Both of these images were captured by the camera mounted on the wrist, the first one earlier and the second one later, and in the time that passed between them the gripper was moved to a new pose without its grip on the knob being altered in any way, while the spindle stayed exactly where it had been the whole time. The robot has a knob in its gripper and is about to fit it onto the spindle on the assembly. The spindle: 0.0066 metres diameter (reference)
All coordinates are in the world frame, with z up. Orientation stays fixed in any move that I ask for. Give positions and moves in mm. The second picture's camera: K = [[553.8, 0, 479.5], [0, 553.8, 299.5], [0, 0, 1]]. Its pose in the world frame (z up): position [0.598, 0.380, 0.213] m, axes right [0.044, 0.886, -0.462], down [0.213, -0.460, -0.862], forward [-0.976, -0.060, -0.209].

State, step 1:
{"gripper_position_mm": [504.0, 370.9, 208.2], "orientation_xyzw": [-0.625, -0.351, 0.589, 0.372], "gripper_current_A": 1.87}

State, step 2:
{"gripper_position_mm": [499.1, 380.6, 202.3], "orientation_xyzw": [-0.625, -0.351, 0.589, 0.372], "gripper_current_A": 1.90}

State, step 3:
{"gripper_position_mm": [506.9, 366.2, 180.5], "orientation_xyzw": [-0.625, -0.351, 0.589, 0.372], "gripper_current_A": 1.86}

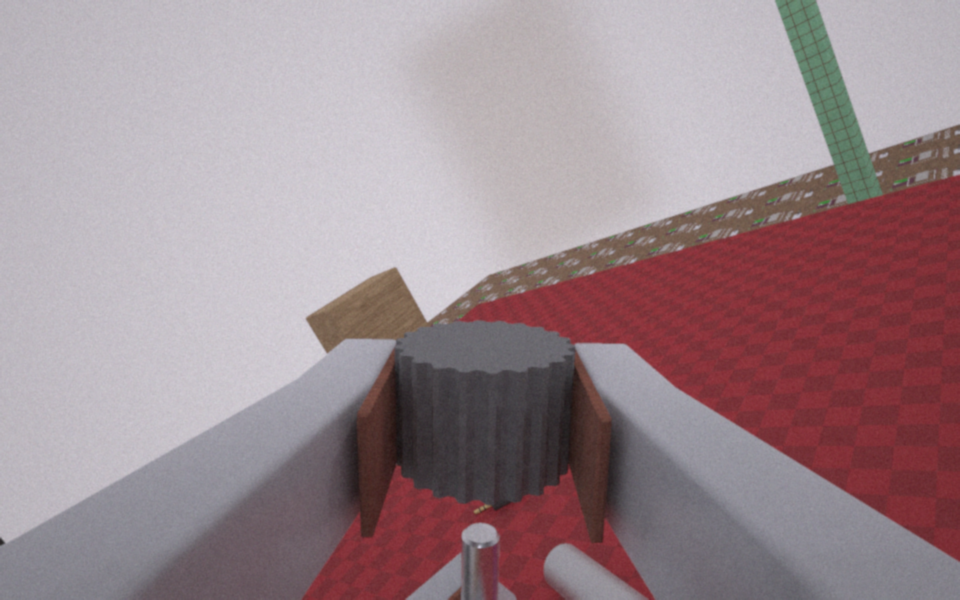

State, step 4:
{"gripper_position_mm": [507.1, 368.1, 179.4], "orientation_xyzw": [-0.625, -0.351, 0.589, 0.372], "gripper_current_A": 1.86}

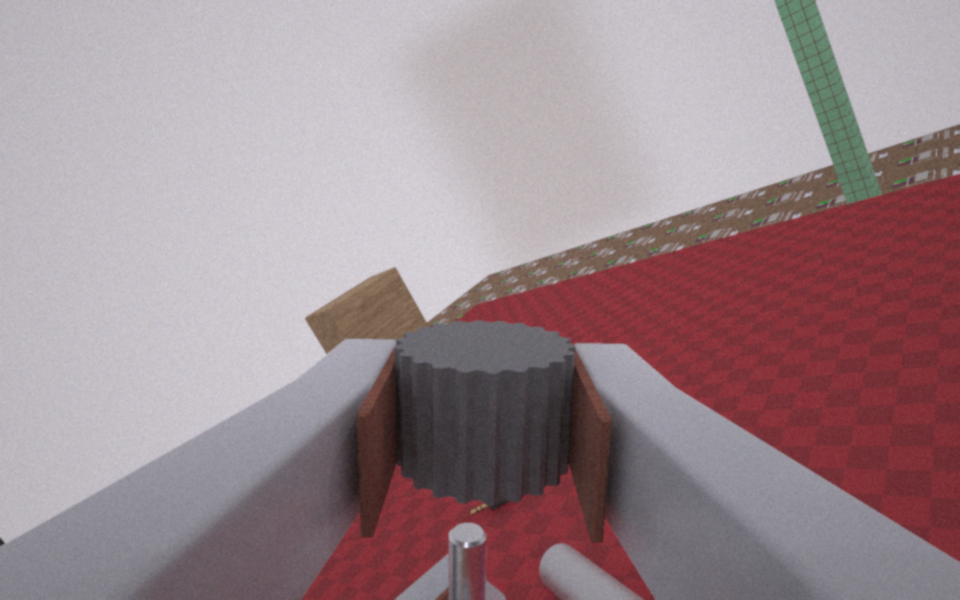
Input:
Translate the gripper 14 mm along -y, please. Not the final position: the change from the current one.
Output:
[0.0, -14.0, 0.0]
